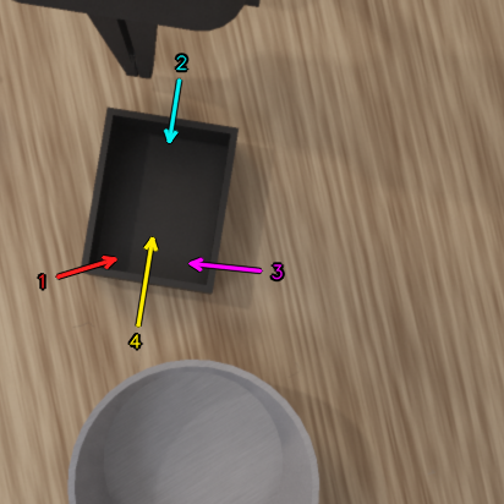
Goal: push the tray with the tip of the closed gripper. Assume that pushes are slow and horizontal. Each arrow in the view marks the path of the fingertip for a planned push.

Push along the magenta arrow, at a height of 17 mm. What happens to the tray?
It slides, and turns clockwise by about 15° (seen from above).
